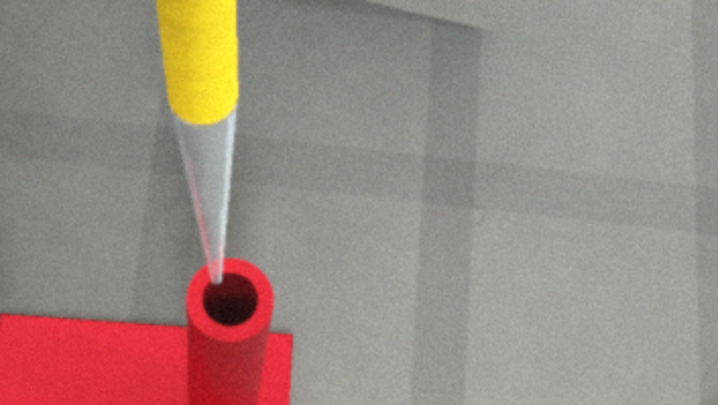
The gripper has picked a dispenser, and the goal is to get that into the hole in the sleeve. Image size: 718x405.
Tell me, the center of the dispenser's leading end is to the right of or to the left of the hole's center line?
Left

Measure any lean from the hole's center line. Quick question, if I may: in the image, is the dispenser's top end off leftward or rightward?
It is off 2° leftward.

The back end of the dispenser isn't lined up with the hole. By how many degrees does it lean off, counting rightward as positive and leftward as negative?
-2°
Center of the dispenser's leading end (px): (216, 279)
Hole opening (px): (230, 299)
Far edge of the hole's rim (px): (231, 272)
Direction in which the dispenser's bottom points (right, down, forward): [0.02, 0.40, 0.92]
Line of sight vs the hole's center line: 18°
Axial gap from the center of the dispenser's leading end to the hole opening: 6.6 mm
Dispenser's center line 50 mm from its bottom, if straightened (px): (224, 90)
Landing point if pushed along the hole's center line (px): (215, 296)
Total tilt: 2°
